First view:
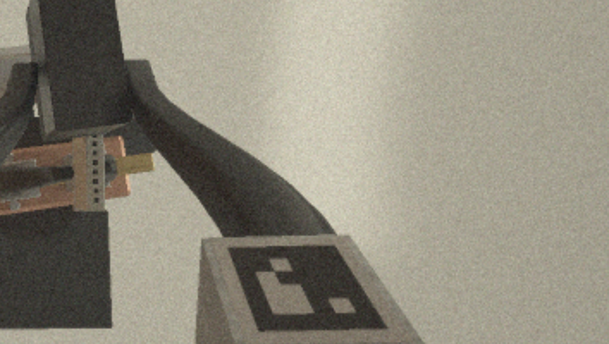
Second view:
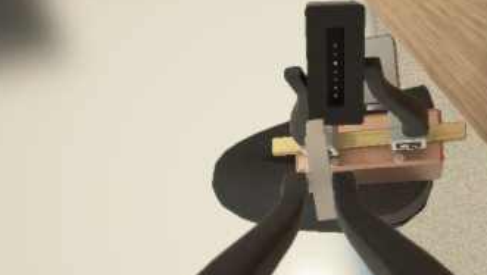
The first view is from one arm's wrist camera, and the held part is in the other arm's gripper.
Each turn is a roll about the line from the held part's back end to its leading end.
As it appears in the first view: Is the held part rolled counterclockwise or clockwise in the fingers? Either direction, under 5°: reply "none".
Clockwise
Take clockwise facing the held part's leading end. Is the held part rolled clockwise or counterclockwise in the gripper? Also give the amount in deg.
Clockwise, 7.0°
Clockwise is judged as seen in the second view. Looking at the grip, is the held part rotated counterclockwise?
Yes
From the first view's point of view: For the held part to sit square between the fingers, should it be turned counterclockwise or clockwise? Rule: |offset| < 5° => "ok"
Counterclockwise
